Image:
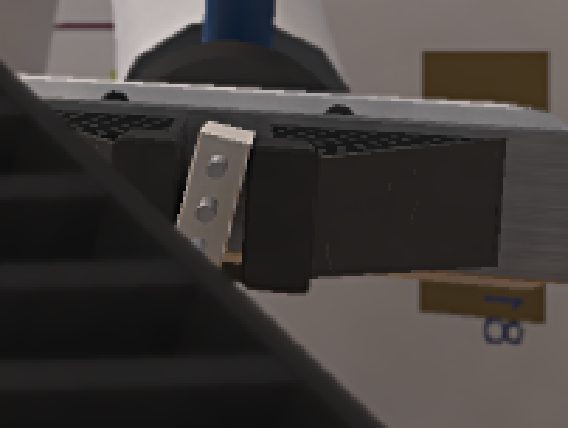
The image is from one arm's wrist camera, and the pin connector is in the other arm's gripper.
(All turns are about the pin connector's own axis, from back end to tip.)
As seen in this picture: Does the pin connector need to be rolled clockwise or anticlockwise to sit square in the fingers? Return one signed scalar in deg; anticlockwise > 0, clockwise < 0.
10

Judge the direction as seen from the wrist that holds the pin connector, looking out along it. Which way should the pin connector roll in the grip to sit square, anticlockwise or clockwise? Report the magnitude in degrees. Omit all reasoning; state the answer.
10° clockwise

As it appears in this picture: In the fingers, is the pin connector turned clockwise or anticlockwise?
clockwise

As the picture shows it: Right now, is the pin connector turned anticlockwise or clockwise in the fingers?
clockwise

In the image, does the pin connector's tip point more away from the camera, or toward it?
toward
